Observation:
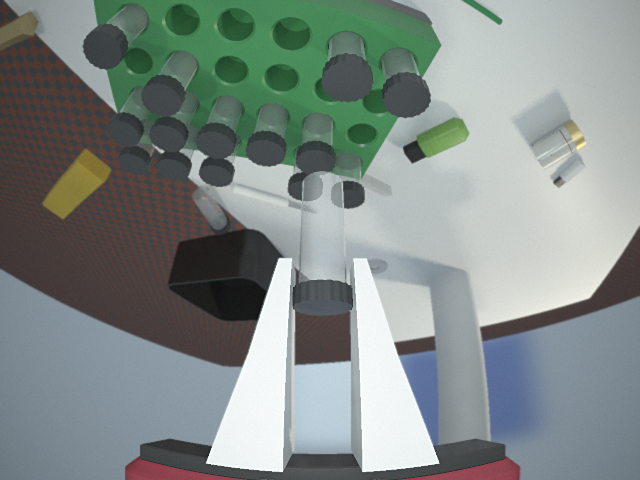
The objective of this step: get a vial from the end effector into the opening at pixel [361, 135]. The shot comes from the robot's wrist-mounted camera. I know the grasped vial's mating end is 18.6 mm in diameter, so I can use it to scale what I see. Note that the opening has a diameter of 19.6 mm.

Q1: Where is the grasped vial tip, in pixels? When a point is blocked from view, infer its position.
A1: (322,182)

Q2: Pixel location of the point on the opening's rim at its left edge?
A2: (347,135)

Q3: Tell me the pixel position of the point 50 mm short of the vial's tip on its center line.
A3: (322,285)

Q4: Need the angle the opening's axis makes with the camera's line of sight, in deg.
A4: 44°

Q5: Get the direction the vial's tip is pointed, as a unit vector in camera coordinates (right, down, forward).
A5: [0.00, -0.88, 0.47]

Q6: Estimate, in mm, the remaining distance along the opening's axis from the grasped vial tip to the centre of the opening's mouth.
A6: 65.1 mm

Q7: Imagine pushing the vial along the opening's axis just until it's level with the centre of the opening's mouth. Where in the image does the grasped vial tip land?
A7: (327,97)

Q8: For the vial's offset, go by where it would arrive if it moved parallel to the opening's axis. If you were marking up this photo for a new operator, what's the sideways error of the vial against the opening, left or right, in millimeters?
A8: Left, 21.4 mm

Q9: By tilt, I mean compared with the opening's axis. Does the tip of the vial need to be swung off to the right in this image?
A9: Yes.

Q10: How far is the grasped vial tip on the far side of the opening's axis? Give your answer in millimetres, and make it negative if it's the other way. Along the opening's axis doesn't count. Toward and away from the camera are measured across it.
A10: -32.5

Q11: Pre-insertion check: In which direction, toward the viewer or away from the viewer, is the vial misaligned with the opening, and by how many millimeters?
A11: Toward the viewer, 32.5 mm

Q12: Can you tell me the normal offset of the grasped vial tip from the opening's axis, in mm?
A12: 38.9 mm
